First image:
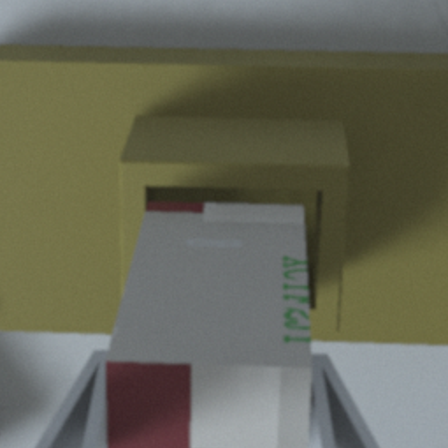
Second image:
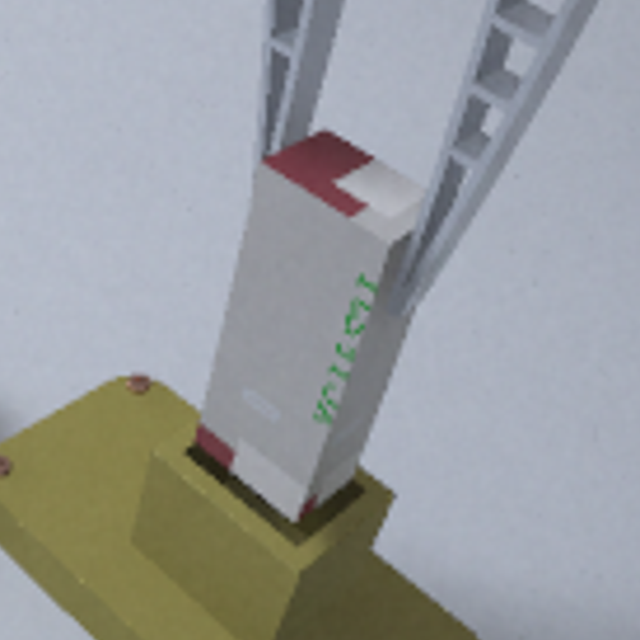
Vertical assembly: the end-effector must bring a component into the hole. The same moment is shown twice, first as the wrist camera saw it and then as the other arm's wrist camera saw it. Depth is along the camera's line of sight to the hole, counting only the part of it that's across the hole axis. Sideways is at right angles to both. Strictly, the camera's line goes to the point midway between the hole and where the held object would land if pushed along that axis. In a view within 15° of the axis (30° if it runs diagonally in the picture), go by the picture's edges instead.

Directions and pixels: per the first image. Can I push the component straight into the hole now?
Yes. It's lined up and straight, so guide it straight in.
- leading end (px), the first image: [224, 253]
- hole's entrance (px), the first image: [231, 248]
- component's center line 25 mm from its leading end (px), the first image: [218, 313]
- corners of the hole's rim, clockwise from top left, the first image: [144, 185], [322, 190], [316, 309], [145, 304]
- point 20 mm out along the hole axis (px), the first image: [227, 294]
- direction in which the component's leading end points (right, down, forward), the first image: [0.07, -0.45, 0.89]
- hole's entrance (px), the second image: [275, 471]
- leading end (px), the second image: [273, 459]
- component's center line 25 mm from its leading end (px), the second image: [305, 359]
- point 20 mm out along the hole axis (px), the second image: [300, 394]
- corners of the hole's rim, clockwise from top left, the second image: [181, 451], [254, 402], [367, 490], [297, 548]
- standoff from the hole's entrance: 2 mm
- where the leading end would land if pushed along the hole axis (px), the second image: [271, 467]
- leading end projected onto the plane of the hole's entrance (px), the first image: [224, 248]
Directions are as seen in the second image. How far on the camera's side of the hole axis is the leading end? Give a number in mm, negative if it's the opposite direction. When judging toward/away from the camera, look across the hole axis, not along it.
-1
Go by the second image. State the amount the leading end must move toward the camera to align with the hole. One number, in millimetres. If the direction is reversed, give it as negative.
1
